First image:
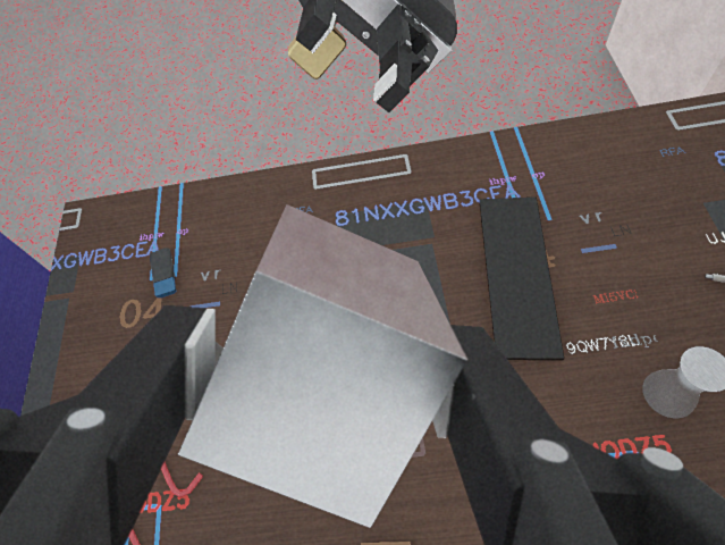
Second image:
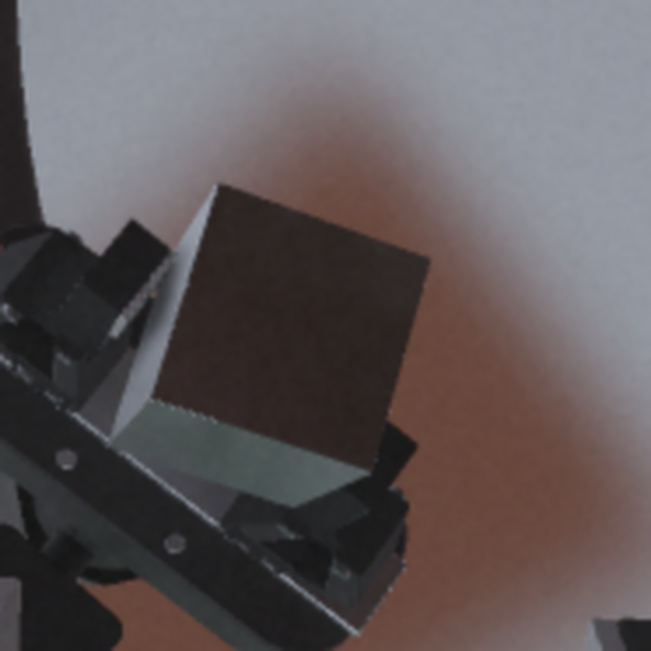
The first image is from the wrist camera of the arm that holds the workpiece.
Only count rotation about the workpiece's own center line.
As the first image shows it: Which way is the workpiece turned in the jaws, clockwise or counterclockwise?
Clockwise

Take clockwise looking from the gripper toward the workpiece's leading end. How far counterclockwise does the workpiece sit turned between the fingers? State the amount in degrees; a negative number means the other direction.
-20

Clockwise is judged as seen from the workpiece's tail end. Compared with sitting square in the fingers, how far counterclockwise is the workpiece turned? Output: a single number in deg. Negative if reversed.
-20

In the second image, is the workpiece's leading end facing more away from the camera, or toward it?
Toward

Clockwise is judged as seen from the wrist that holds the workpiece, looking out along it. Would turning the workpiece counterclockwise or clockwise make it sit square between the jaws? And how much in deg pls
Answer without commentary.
Counterclockwise, 20 degrees

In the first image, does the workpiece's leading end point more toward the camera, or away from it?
Away
